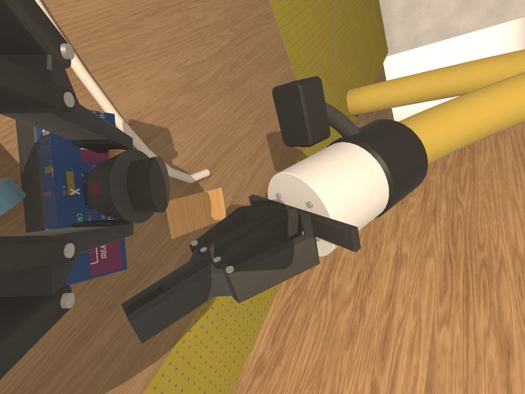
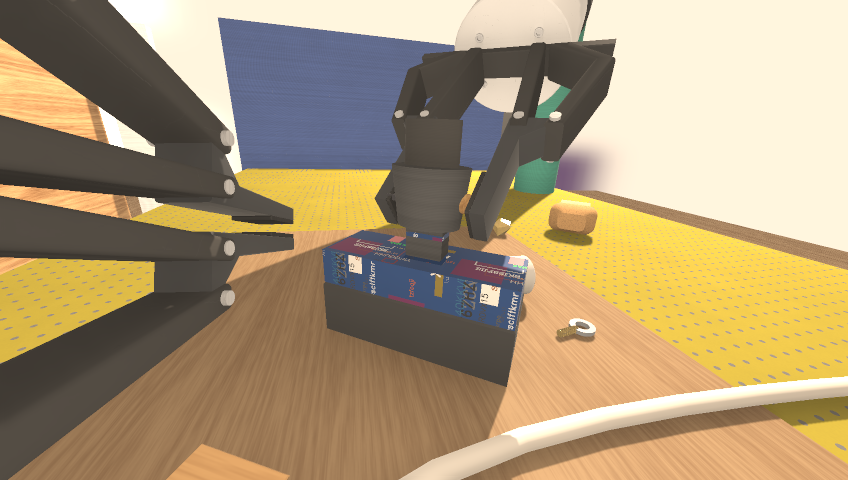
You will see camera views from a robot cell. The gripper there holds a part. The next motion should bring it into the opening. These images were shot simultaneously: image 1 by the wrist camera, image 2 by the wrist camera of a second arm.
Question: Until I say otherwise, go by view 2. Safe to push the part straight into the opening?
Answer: Yes. It's lined up and straight, so slide it straight in.
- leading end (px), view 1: [95, 190]
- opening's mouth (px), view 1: [94, 190]
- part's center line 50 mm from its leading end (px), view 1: [153, 185]
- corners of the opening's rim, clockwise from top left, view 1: [83, 174], [102, 174], [105, 205], [86, 206]
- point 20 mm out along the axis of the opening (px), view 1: [115, 188]
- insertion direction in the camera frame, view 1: [-0.81, 0.03, 0.58]
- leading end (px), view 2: [426, 254]
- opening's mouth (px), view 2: [426, 256]
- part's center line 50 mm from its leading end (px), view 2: [432, 133]
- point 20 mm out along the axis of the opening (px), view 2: [428, 212]
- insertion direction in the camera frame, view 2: [-0.04, 0.94, 0.34]
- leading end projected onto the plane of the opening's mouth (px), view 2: [426, 256]
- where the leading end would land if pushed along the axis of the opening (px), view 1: [94, 190]
